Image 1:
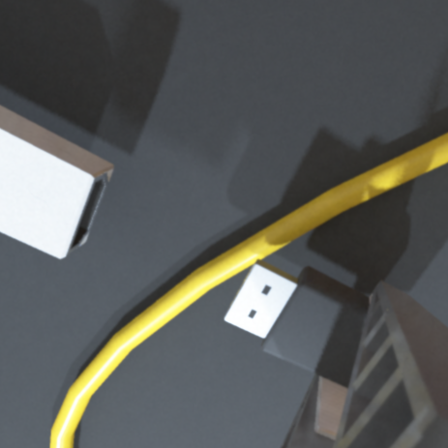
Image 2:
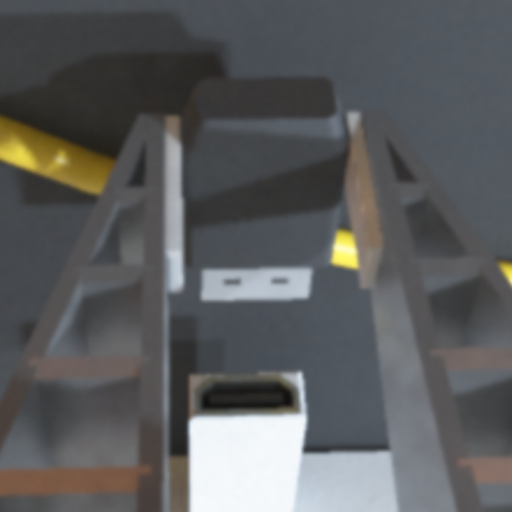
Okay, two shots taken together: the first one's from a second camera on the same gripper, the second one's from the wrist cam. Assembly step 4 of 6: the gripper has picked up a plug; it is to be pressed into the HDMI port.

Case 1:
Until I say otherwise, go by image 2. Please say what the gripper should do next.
It's lined up and straight, so push it straight in.
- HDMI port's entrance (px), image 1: (89, 212)
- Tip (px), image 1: (241, 286)
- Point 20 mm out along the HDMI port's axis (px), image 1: (196, 264)
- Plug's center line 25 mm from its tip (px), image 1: (351, 339)
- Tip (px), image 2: (254, 285)
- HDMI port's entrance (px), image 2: (246, 395)
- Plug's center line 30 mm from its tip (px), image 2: (264, 132)
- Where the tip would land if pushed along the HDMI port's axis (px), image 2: (246, 395)
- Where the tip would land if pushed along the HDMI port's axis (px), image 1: (89, 212)
